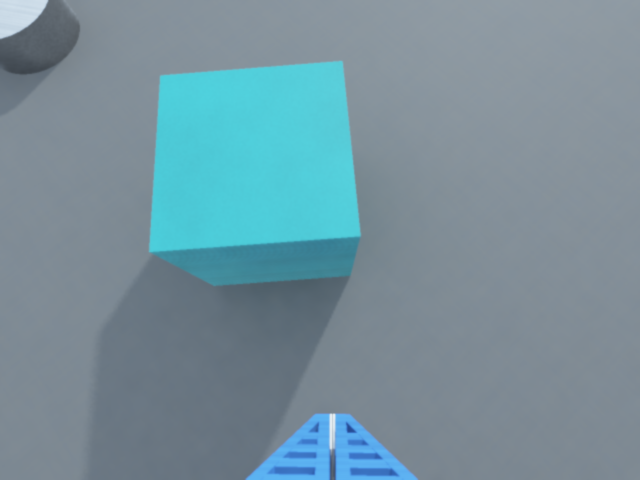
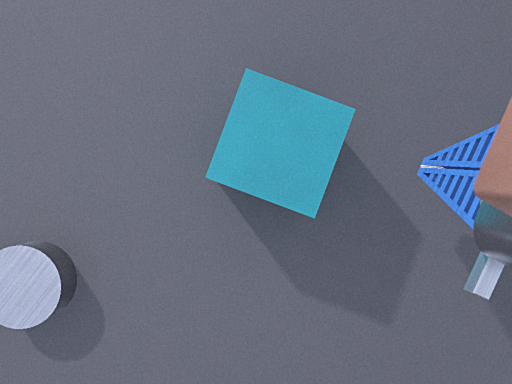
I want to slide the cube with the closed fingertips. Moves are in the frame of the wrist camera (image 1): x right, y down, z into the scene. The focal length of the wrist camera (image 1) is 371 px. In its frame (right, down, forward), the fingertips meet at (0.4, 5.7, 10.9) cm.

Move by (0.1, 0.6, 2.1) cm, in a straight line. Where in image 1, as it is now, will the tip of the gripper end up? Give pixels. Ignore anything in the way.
(332, 420)

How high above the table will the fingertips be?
1.6 cm

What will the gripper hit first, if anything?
Nothing

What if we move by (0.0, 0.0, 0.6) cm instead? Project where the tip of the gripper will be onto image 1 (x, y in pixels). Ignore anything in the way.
(331, 424)

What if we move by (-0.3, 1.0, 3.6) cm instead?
(320, 413)
